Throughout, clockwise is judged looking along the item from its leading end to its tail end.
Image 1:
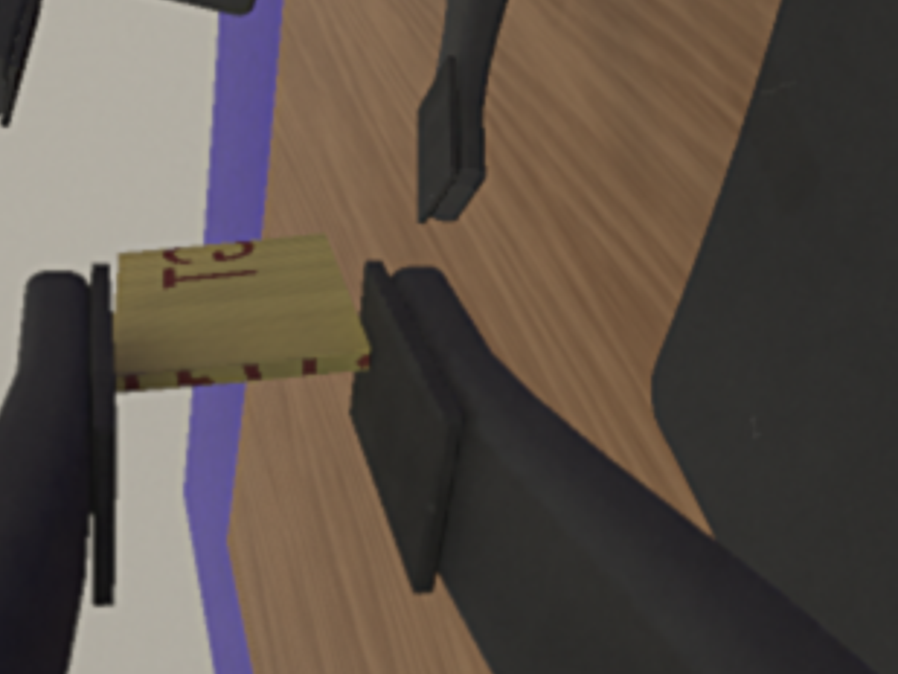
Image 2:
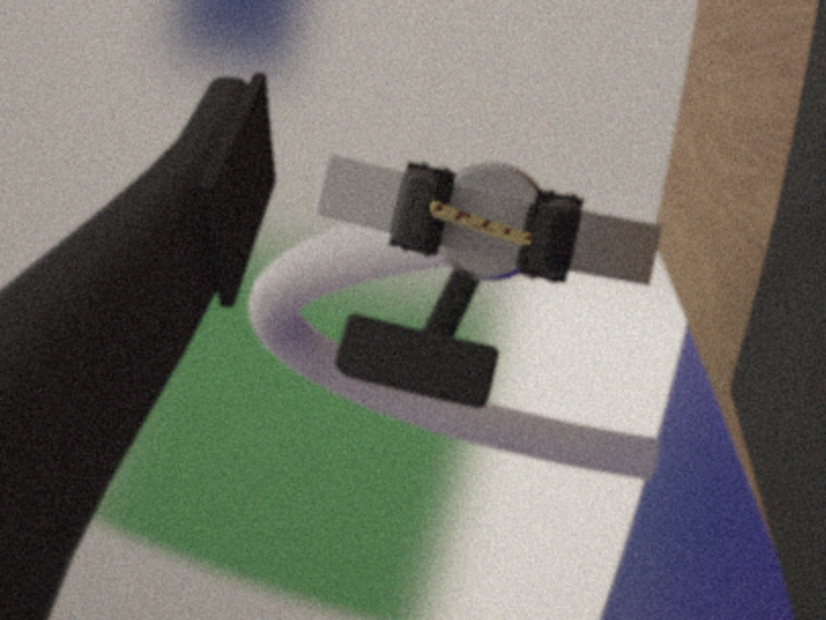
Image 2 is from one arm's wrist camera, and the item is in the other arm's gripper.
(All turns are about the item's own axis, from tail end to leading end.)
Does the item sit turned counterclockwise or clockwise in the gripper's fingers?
clockwise
